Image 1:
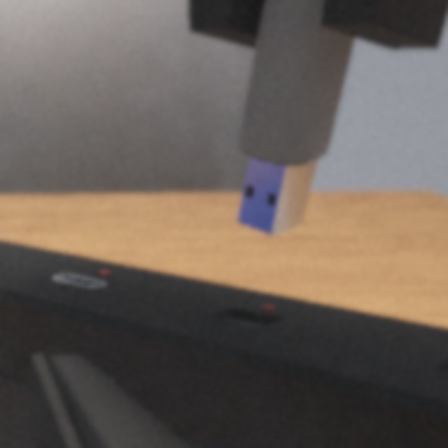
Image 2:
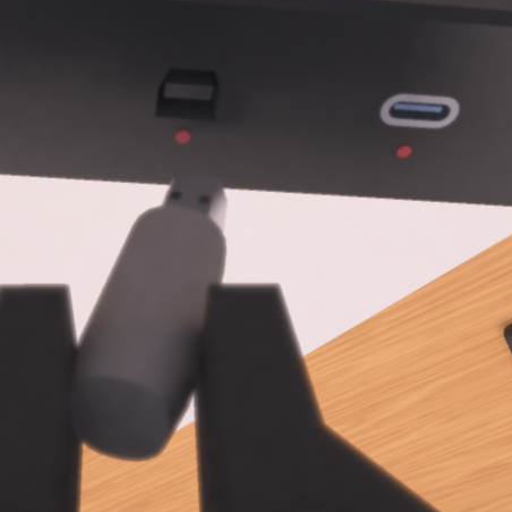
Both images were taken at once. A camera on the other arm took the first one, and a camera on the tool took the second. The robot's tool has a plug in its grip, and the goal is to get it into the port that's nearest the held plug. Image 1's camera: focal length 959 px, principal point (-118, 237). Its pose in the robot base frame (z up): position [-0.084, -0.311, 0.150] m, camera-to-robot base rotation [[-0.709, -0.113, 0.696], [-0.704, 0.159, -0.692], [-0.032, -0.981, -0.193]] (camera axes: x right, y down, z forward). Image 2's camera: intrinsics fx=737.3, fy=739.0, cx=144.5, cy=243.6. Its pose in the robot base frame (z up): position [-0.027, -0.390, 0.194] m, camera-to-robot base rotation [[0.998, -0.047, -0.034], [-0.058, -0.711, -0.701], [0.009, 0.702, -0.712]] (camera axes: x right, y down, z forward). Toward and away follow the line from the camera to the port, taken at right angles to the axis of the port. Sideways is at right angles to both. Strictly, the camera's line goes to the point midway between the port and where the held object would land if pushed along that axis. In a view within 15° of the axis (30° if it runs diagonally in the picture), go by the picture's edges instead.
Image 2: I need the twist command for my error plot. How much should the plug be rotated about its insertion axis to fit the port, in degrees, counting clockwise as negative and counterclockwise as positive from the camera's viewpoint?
-5°
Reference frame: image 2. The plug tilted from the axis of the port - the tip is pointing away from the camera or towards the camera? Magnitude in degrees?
Away, 12°
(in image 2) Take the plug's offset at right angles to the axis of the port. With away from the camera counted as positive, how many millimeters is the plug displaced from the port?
7.1 mm
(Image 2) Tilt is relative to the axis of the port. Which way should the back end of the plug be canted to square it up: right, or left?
It should be canted right.
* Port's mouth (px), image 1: (242, 317)
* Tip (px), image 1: (265, 222)
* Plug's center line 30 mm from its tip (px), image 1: (307, 28)
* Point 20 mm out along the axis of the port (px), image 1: (248, 185)
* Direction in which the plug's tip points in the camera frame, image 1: [0.00, 0.88, 0.48]
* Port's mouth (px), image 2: (189, 94)
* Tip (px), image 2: (196, 199)
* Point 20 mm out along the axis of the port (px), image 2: (197, 190)
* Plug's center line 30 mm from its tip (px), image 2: (141, 354)
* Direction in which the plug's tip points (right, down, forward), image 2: [0.23, -0.55, 0.80]
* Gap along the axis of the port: 13.5 mm
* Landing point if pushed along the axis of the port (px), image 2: (191, 137)
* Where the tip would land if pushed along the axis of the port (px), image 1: (262, 307)
